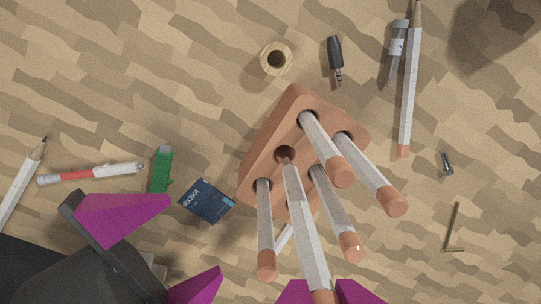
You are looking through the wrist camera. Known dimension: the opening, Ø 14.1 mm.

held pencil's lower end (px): (285, 155)
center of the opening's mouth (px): (284, 155)
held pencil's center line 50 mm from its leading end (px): (295, 195)
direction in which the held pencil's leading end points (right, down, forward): [-0.05, -0.38, 0.92]
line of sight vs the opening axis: 24.1 degrees
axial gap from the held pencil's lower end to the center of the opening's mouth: 1 mm
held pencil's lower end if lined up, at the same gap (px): (284, 155)
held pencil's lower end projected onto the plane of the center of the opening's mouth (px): (285, 155)
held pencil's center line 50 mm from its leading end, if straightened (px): (296, 195)
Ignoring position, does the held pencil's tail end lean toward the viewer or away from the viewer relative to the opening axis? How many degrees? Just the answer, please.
toward, 0.2 degrees
